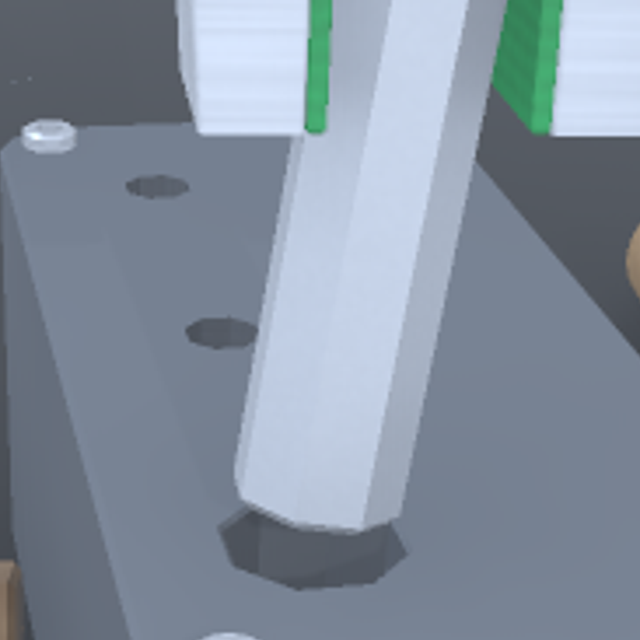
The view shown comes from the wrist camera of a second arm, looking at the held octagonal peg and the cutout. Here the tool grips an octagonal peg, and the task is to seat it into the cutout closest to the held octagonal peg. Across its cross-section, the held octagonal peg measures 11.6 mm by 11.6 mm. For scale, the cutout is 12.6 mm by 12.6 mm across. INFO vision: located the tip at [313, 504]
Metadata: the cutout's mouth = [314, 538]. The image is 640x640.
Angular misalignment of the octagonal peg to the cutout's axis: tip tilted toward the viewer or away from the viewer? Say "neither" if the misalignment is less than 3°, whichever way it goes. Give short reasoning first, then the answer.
If it were straight, the octagonal peg would be seen about 60° from end-on
It's seen about 69° from end-on
Its upper end leans 69 - 60 = 9° away from the viewer, so its tip points toward the viewer
So: Toward
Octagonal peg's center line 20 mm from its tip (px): [365, 236]
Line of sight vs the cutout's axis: 59°
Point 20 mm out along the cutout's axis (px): [327, 284]
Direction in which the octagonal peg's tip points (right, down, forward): [-0.17, 0.92, 0.36]
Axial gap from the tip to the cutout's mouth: 2.4 mm
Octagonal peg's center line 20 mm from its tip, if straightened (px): [327, 246]
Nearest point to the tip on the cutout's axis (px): [315, 509]
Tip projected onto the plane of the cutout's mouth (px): [312, 533]
